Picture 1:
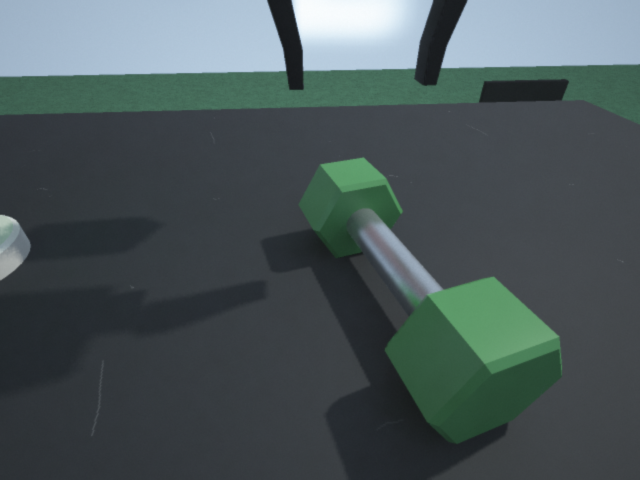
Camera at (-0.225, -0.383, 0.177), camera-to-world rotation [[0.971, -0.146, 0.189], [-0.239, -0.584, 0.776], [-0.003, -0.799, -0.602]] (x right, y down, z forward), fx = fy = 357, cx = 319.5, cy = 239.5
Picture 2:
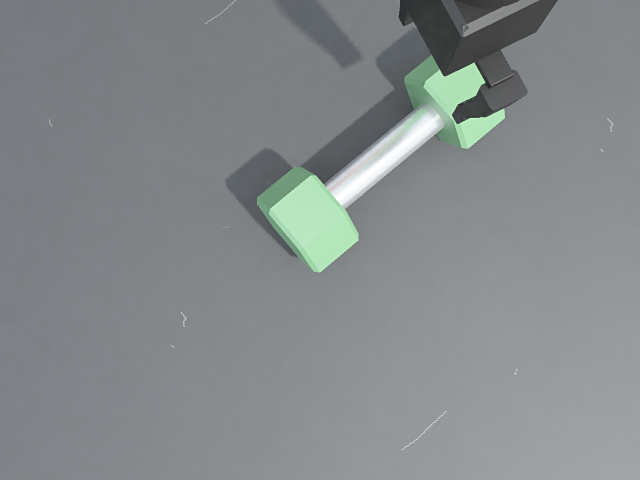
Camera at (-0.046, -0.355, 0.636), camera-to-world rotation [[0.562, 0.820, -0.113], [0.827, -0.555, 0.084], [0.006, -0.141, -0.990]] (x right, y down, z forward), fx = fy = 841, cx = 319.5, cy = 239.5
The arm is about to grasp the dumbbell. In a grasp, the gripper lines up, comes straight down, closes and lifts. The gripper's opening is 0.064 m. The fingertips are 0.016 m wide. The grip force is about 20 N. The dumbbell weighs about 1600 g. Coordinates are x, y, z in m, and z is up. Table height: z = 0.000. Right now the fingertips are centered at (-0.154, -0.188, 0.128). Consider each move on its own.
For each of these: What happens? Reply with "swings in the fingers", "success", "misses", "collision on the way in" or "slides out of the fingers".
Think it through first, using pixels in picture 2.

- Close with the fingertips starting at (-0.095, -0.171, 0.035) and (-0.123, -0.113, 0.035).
Open fingertips: (486, 160) and (527, 87)
Their height above the table: 0.035 m
Way in: clear.
The fingers overlap it by 0.003 m from their tips.
They meet a corner or a slope.
That's too steep for friction to hold.
Answer: slides out of the fingers

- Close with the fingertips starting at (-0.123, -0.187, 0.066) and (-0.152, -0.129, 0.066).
Open fingertips: (452, 129) and (495, 53)
Their height above the table: 0.066 m
Way in: clear.
Between the pads: nothing. They close 0.004 m short of it.
Answer: misses
